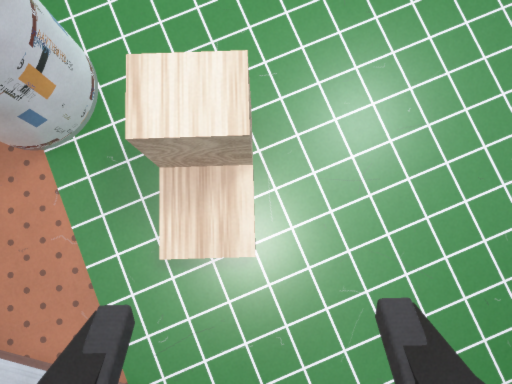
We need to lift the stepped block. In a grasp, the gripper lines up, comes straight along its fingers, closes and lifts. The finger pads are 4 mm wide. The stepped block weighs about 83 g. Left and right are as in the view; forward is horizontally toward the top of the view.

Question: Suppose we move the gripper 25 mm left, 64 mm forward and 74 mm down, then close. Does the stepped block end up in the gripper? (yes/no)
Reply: yes

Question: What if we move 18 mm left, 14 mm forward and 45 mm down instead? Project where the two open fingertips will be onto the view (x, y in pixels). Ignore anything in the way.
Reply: (120, 258) and (292, 253)

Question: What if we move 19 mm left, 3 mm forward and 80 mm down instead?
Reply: (142, 282) and (285, 279)

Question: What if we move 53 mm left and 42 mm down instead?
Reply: (15, 297) and (191, 293)
